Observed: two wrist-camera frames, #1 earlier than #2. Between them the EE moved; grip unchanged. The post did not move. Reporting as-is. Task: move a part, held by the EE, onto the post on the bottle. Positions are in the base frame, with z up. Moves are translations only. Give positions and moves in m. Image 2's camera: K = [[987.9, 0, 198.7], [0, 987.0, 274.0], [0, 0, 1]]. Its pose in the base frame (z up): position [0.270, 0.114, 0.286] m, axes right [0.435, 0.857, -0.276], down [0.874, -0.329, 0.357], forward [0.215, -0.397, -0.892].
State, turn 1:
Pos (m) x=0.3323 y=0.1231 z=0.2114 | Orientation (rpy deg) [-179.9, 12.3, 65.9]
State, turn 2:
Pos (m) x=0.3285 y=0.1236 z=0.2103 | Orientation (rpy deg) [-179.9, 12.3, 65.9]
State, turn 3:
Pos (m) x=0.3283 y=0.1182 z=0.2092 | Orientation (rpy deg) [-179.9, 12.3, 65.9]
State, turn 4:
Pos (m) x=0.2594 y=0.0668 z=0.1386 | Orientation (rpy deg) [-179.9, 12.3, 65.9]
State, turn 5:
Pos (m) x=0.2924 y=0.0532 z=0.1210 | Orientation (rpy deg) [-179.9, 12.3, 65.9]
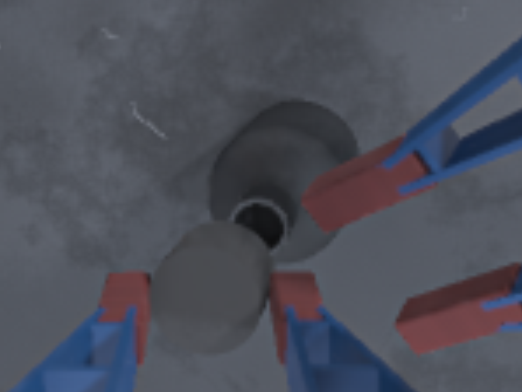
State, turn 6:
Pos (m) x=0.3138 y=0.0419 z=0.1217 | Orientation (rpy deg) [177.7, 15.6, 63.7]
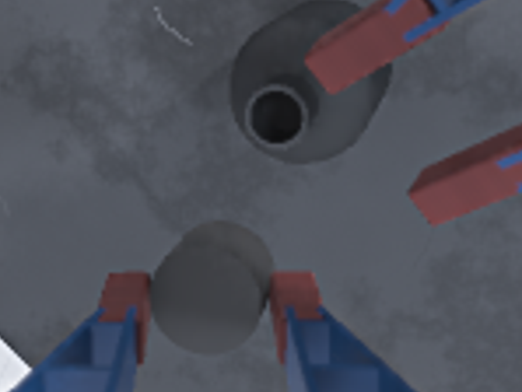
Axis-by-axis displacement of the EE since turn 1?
x=-0.0185 y=-0.0812 z=-0.0897
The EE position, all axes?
x=0.3138 y=0.0419 z=0.1217
